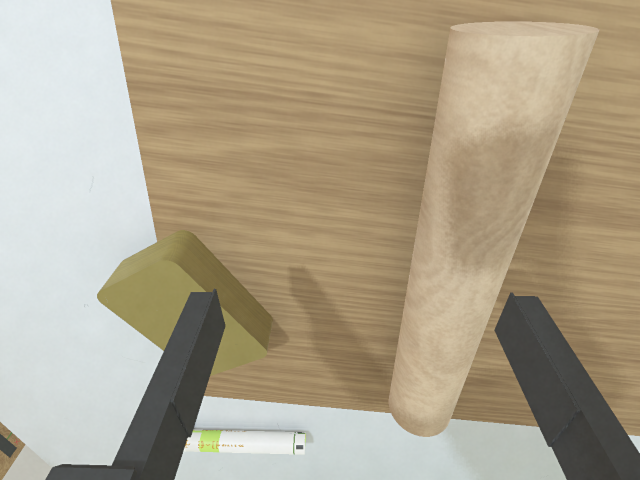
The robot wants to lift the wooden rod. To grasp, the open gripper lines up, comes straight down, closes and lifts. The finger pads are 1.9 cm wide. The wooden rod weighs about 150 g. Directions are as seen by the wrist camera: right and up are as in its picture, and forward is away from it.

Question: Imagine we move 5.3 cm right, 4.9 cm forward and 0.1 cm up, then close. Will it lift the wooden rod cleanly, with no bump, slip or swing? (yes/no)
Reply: yes
